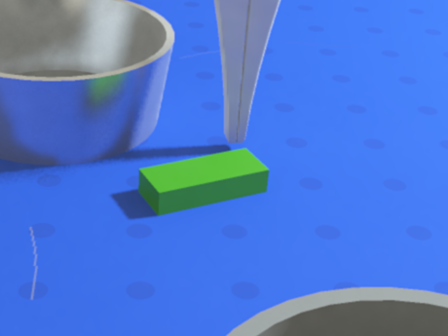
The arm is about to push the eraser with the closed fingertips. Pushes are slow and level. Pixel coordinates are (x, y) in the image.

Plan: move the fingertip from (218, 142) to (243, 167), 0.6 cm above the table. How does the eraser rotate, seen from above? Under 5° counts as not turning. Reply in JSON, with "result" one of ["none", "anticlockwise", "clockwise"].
{"result": "clockwise"}
